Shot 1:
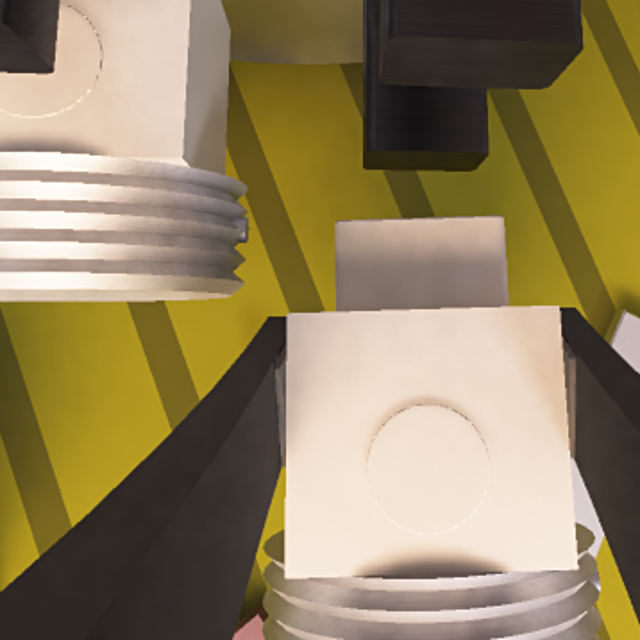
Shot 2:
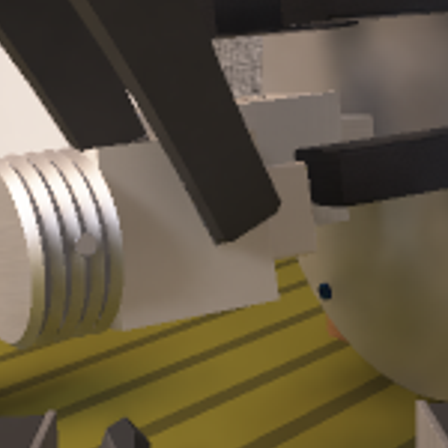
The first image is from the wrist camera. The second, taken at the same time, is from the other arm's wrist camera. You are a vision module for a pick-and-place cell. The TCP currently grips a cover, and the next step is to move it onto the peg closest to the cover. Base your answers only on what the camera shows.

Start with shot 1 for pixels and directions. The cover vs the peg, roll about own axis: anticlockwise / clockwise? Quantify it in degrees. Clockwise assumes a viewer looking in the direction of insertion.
anticlockwise, 7°

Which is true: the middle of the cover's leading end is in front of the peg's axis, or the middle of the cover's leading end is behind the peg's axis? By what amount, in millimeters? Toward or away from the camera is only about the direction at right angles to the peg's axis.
behind, 6 mm

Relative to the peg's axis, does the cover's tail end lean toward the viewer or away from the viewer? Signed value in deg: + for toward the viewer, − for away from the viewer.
1

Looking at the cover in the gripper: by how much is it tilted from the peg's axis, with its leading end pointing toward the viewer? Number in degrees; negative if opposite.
-1
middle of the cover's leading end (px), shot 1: (419, 228)
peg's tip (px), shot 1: (423, 161)
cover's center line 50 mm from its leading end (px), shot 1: (428, 512)
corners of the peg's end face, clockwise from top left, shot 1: (366, 150), (491, 152), (474, 171), (362, 169)
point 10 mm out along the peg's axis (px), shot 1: (424, 216)
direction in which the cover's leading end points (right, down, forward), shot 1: [-0.03, -0.98, 0.19]
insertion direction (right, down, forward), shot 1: [-0.01, -0.98, 0.18]
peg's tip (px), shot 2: (318, 177)
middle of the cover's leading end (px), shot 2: (281, 209)
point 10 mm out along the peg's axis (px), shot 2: (283, 183)
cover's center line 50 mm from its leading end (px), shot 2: (92, 239)
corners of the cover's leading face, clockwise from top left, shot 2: (247, 170), (306, 160), (319, 253), (259, 254)
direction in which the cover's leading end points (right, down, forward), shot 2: [0.88, -0.15, 0.45]
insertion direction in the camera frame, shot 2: [0.89, -0.17, 0.43]
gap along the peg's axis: 11 mm
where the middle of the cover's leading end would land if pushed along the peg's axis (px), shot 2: (320, 203)
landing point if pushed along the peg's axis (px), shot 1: (418, 169)

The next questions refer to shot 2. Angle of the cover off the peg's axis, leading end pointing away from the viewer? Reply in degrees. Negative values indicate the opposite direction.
1
